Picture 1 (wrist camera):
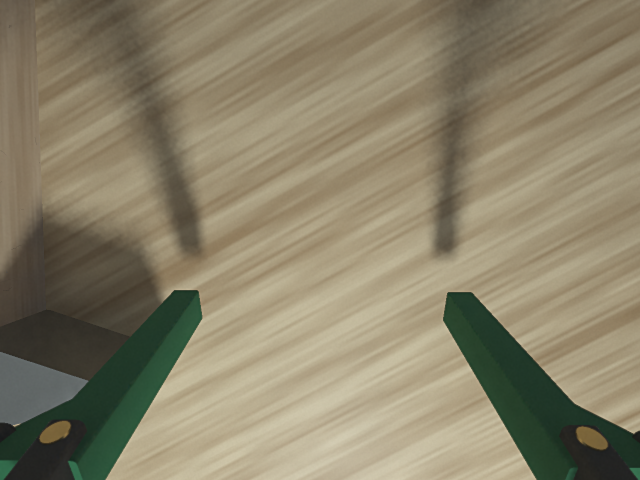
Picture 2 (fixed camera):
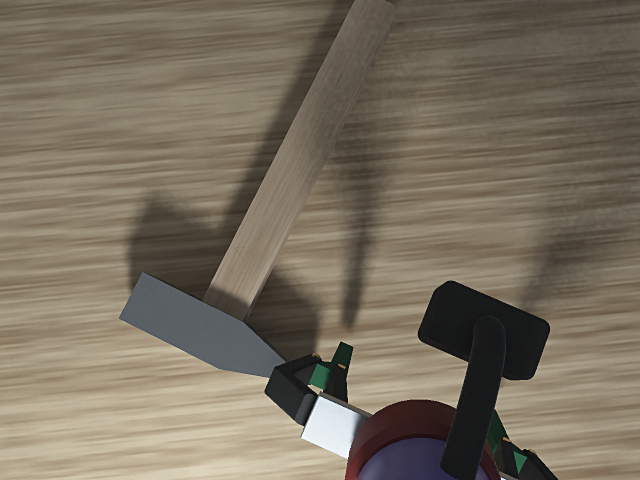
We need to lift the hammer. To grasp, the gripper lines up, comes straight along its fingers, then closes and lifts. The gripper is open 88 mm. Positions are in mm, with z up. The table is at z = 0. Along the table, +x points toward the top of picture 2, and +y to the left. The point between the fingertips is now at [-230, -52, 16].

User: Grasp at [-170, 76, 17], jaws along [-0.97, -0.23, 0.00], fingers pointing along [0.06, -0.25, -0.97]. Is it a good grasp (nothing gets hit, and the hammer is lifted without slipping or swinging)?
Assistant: No
